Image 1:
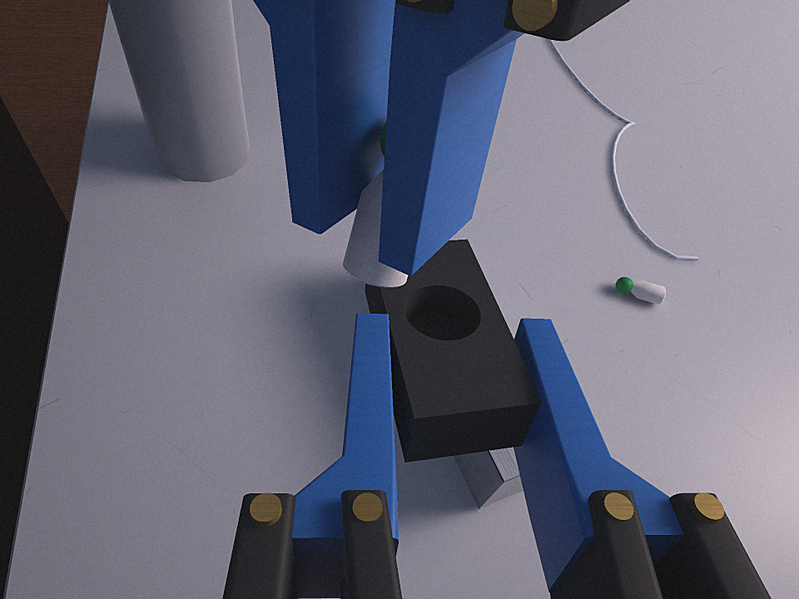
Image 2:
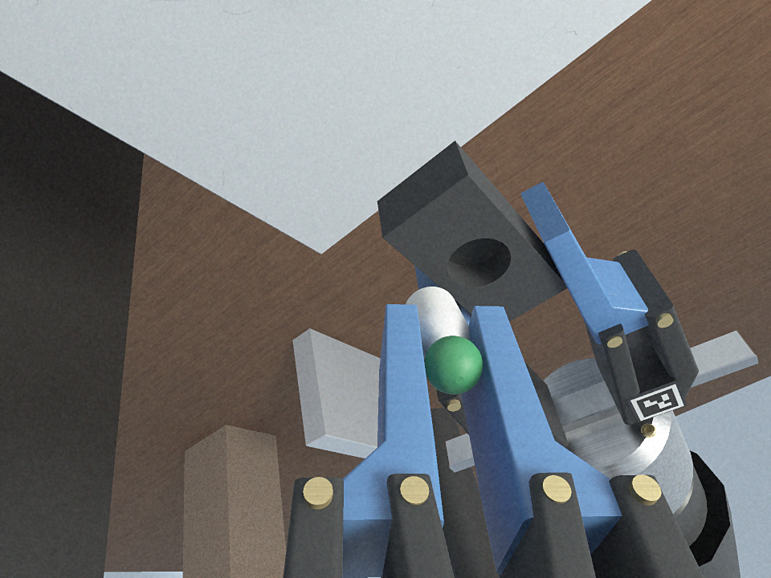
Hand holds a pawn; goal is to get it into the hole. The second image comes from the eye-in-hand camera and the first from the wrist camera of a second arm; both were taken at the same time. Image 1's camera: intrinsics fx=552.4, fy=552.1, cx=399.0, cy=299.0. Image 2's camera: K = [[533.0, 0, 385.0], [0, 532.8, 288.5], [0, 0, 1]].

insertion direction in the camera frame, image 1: [-0.10, 0.71, 0.70]
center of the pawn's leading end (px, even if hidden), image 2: [429, 310]
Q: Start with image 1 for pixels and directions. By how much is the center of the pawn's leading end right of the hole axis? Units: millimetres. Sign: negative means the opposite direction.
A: -16
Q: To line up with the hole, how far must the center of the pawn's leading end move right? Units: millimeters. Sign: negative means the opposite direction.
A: 16
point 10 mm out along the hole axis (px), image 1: [450, 278]
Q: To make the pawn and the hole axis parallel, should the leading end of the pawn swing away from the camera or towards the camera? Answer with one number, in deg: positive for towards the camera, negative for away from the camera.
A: -20
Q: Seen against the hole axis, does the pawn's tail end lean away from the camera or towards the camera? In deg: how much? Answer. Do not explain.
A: away, 20°
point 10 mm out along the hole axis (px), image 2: [487, 289]
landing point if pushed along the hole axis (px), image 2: [424, 286]
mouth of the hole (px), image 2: [479, 263]
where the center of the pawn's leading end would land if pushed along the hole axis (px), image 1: [371, 304]
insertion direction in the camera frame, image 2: [-0.09, -0.69, 0.72]
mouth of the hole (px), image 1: [442, 311]
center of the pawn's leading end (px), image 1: [374, 273]
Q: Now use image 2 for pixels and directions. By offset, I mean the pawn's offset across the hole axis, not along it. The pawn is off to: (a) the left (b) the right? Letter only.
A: a
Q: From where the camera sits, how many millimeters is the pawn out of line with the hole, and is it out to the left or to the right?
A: 16 mm, to the left
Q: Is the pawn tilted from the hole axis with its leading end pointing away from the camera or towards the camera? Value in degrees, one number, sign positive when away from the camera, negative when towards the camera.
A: 21
